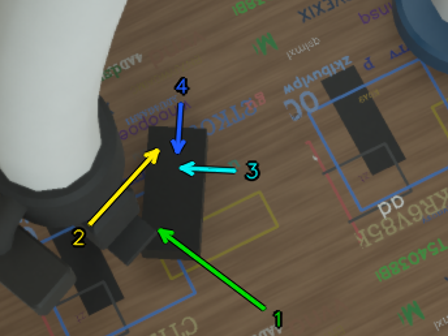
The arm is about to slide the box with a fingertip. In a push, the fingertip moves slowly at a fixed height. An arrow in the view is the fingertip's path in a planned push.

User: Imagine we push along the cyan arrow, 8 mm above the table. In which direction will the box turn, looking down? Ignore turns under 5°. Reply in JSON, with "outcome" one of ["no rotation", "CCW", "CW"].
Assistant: {"outcome": "CCW"}

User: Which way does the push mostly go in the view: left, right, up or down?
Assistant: left

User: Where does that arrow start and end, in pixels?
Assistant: From (234, 170) to (182, 168)
